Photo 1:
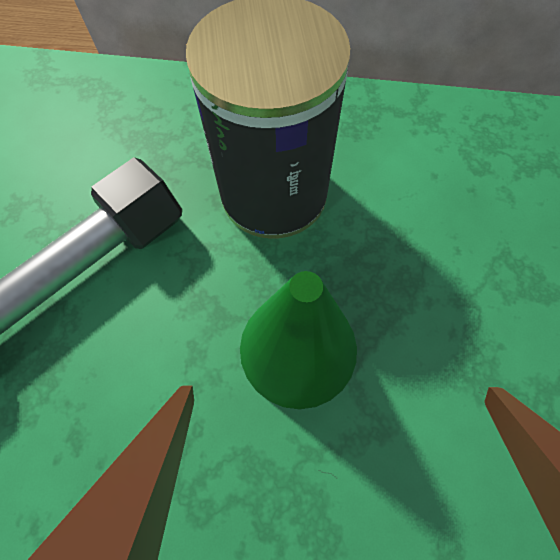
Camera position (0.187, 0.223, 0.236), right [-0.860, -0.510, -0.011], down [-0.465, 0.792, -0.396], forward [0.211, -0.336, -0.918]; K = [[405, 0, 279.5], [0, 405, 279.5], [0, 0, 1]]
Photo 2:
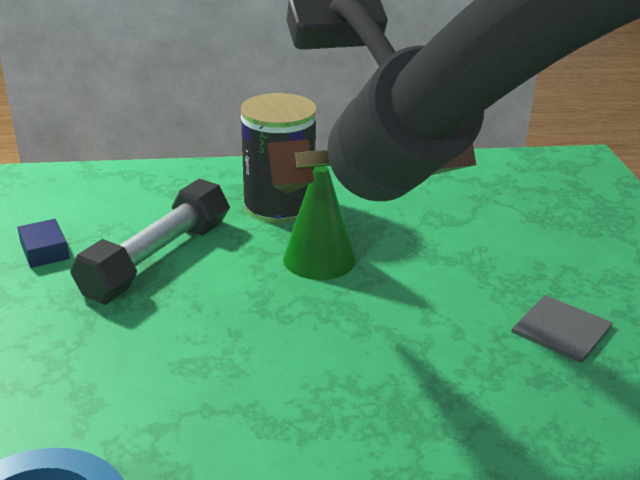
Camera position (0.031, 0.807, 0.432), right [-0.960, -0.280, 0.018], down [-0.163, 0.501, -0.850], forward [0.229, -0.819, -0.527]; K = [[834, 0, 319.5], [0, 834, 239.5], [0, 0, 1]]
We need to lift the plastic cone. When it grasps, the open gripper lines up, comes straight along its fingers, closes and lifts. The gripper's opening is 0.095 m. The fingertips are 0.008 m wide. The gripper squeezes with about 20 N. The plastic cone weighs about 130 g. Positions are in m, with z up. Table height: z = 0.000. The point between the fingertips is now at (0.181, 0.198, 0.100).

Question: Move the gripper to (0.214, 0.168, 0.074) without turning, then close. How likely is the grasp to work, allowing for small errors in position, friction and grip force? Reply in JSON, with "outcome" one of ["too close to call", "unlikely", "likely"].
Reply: {"outcome": "likely"}
